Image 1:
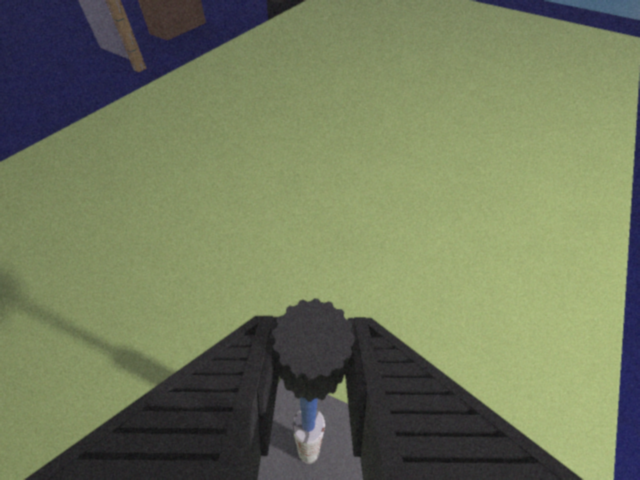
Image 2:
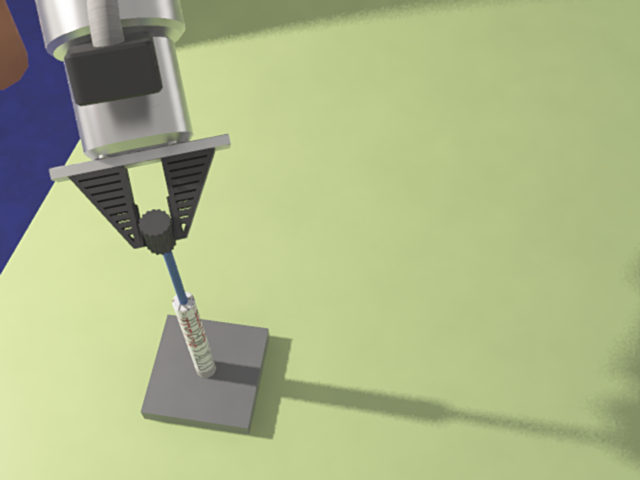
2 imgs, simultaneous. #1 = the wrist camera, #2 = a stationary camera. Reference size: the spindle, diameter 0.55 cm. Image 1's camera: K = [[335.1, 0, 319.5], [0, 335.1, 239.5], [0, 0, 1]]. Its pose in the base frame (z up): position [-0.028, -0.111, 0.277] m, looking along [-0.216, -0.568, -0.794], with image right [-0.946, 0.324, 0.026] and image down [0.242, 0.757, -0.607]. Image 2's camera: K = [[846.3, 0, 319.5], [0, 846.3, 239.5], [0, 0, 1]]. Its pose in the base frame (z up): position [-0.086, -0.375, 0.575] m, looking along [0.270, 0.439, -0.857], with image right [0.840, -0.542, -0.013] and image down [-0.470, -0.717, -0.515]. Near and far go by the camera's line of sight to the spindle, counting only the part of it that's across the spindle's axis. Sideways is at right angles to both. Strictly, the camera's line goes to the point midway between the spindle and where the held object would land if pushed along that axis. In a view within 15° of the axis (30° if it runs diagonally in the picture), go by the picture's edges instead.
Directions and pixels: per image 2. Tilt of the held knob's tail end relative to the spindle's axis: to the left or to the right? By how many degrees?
0 deg
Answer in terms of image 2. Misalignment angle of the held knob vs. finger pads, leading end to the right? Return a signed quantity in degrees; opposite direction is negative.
0
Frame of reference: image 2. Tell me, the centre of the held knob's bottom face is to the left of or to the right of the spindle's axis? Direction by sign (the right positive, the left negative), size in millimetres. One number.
-1
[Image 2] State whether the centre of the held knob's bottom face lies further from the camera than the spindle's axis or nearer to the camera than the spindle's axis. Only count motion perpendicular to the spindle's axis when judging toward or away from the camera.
Nearer
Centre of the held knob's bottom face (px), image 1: (312, 365)
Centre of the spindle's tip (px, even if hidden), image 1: (308, 386)
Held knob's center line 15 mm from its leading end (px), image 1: (313, 343)
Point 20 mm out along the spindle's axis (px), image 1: (308, 363)
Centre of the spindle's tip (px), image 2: (166, 250)
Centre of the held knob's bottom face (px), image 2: (161, 242)
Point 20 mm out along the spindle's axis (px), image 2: (160, 230)
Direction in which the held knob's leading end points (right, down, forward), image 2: [0.02, 0.51, 0.86]
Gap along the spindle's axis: 12 mm
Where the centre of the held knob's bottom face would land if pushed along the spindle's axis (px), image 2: (165, 253)
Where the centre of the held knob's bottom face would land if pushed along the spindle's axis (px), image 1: (311, 379)
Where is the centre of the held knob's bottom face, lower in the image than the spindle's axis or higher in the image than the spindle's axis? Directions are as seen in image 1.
Higher
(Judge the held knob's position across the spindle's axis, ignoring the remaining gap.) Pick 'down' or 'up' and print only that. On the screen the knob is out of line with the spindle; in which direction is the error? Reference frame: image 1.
up
